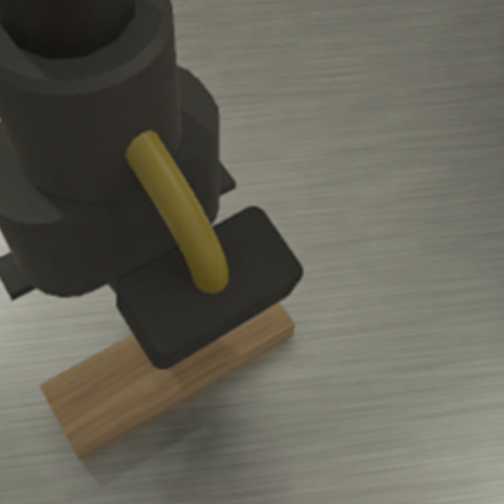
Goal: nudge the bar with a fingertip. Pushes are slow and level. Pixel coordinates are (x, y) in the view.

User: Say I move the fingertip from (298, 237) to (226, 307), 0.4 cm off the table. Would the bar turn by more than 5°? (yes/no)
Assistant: no
